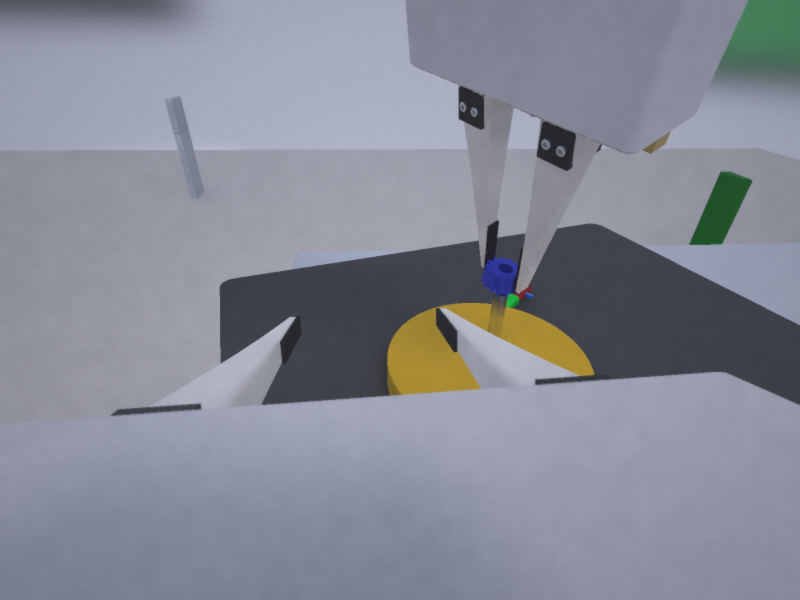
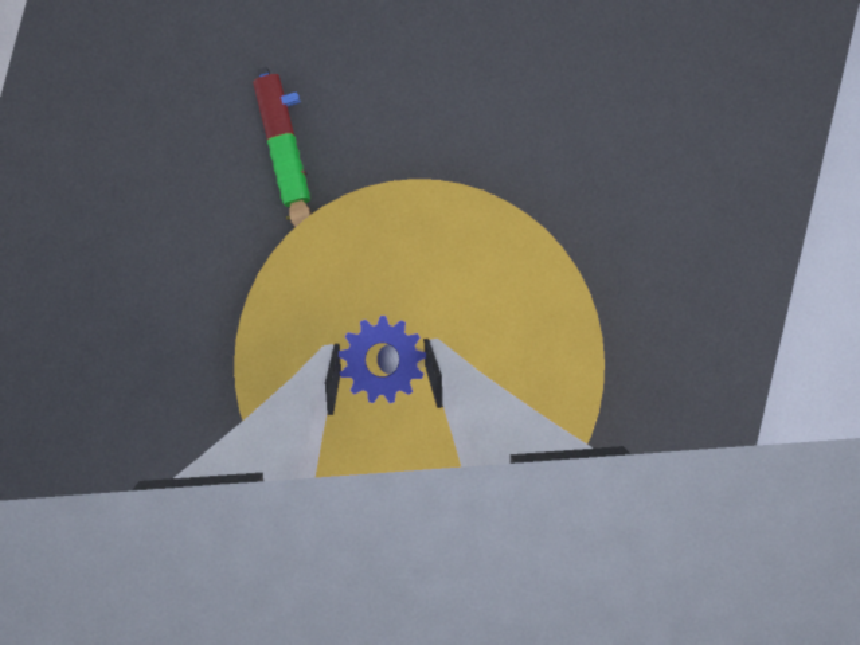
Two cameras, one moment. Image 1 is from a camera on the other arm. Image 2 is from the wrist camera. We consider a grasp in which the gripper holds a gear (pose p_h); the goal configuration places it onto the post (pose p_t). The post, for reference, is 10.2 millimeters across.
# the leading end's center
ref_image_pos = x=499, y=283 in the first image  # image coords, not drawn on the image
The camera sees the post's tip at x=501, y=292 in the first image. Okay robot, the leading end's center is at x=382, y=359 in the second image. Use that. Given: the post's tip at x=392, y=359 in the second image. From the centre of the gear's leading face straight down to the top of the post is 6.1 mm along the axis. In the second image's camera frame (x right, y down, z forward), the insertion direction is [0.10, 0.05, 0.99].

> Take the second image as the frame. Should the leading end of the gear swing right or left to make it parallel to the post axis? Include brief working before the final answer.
Leading end at x=382, y=359
10 mm back along its center line: x=382, y=359
If it were straight, that would be at x=376, y=359
The difference has a component of 5.7 px right
At about 3.28 px/mm, that's 5.7 / 3.28 = 1.7 mm
Its rear end leans asin(1.7 / 10) = 10° that way, so its leading end points left
Answer: right
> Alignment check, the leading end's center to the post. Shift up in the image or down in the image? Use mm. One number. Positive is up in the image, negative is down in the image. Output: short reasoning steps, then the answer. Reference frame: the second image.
Leading end at x=382, y=359, post at x=392, y=359
Gap along the axis ≈ 6.1 mm
Pushed straight on, it lands at x=385, y=359
Its miss has a component of 0.4 px down in the image
Scale that way ≈ 3.07 px/mm
Offset = 0.4 / 3.07 = 0.1 mm
Answer: +0.1
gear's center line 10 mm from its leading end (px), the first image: x=503, y=272
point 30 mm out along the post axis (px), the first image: x=507, y=253
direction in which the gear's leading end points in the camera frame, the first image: [-0.11, 0.75, 0.65]
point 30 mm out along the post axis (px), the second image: x=374, y=359
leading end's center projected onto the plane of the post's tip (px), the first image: x=498, y=291
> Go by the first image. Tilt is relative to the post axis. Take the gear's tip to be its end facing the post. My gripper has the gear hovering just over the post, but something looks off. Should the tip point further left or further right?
Further right.
